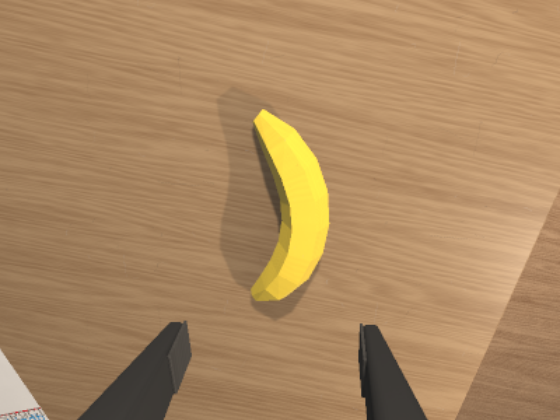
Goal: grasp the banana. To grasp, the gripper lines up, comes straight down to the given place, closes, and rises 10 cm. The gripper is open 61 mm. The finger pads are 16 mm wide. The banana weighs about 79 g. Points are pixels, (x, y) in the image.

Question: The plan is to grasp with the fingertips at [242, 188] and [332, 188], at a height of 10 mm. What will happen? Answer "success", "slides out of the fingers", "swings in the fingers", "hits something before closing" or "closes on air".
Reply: success
